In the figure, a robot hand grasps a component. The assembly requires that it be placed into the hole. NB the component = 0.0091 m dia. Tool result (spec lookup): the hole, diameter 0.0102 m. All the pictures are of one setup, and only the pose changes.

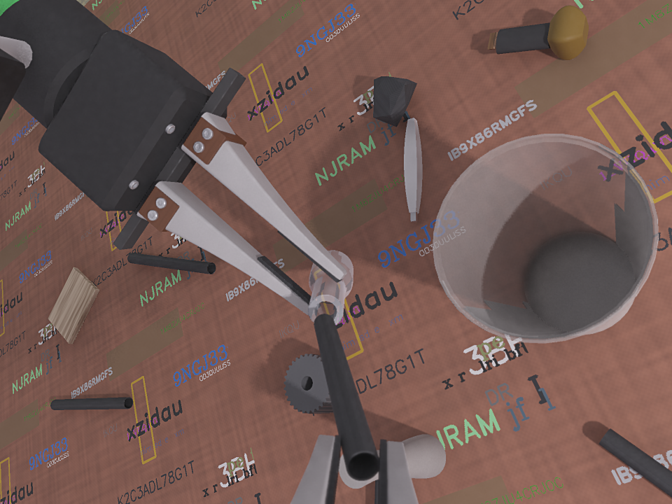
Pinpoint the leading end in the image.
[324, 323]

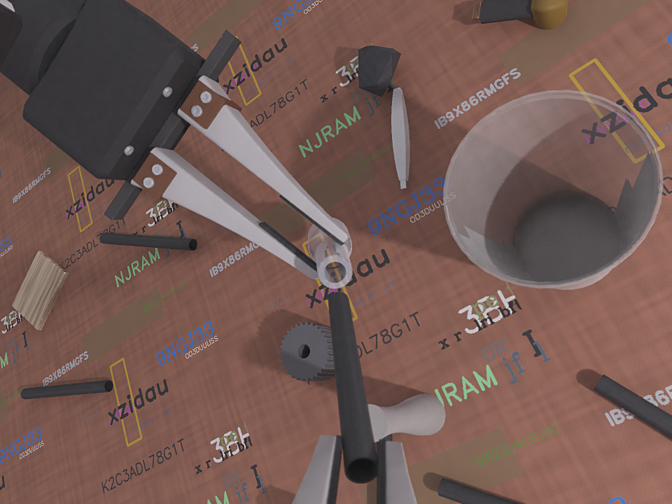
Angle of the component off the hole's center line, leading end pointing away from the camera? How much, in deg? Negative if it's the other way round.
-6
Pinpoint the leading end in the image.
[338, 301]

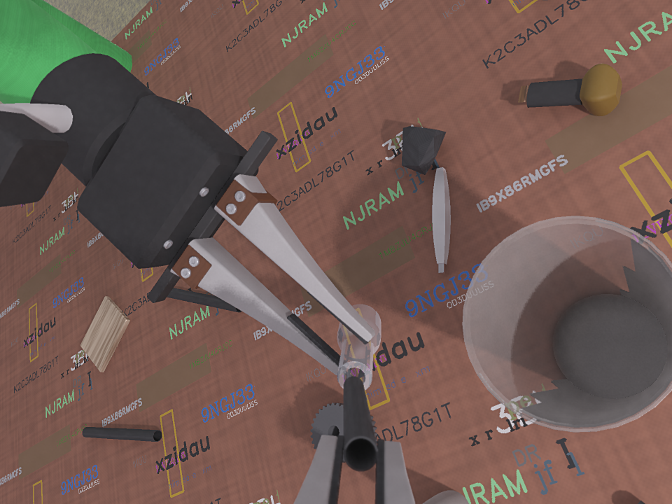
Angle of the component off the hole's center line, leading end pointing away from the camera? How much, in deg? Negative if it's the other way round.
19
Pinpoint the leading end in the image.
[353, 386]

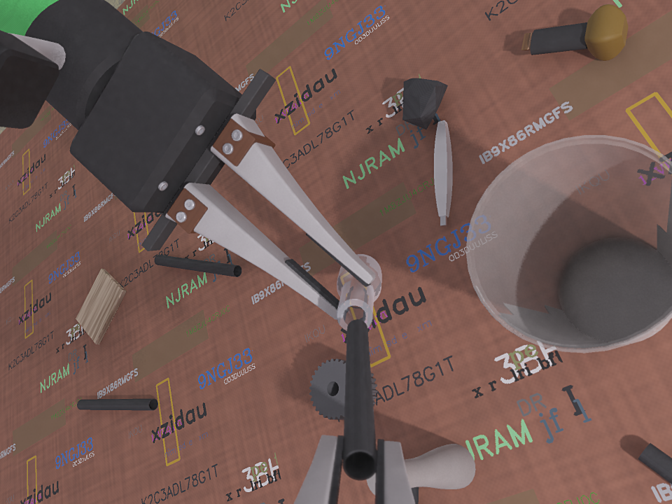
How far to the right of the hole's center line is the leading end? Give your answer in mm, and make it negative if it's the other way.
2.0
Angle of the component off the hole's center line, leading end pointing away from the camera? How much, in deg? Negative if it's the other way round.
2
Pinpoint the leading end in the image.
[357, 329]

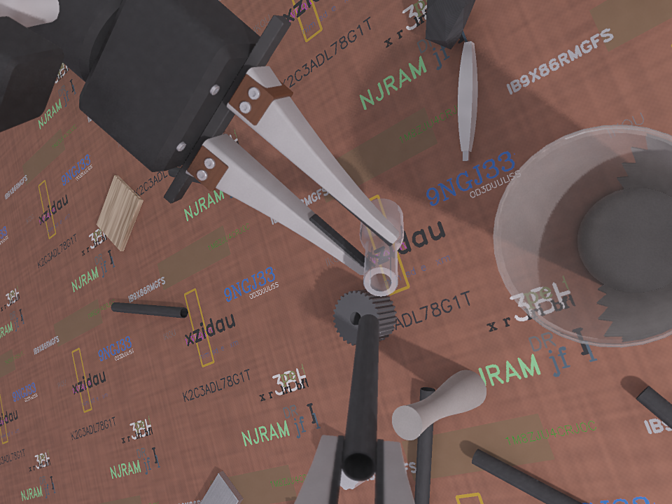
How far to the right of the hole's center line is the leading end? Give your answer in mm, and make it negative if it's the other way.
-4.5
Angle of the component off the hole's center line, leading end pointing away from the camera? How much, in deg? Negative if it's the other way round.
16
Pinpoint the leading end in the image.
[368, 324]

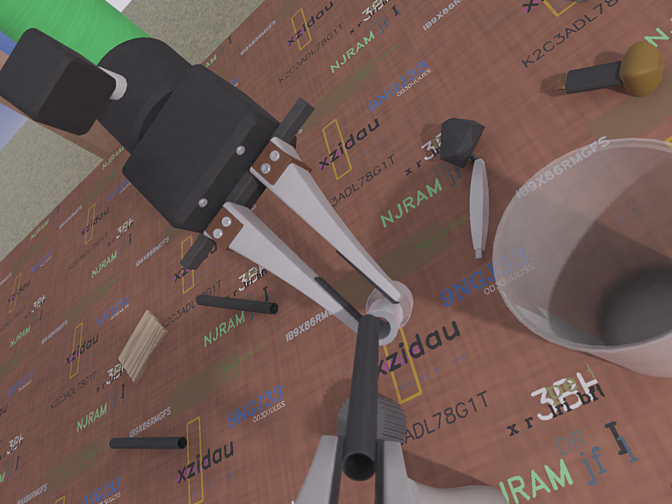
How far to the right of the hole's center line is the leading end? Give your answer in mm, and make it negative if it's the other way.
-4.4
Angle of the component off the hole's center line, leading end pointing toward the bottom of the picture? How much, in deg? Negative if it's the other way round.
-9
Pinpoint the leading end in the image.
[368, 324]

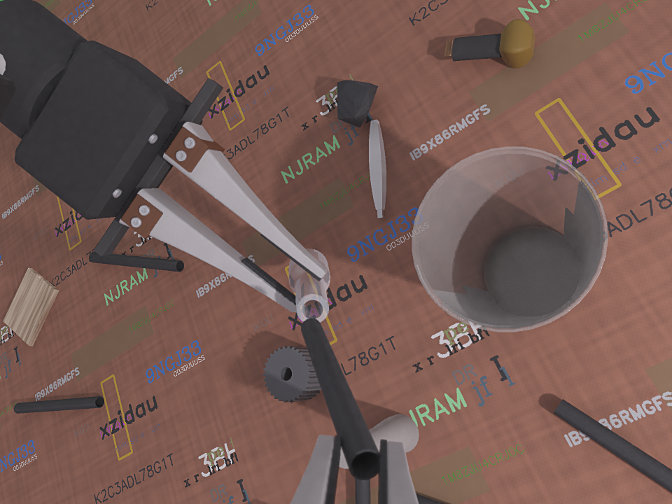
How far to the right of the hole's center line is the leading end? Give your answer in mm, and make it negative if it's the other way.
-1.4
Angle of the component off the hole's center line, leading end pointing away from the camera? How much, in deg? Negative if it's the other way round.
3
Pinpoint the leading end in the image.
[311, 328]

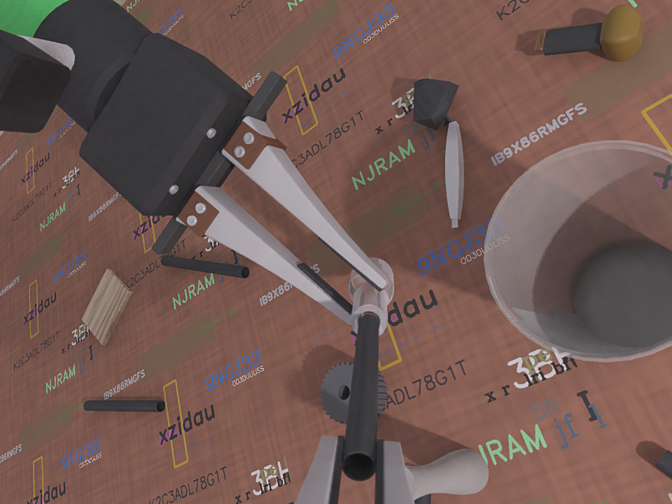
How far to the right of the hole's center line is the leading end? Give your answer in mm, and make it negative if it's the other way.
0.0
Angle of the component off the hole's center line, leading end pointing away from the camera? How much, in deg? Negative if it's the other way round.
0
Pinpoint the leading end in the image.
[368, 324]
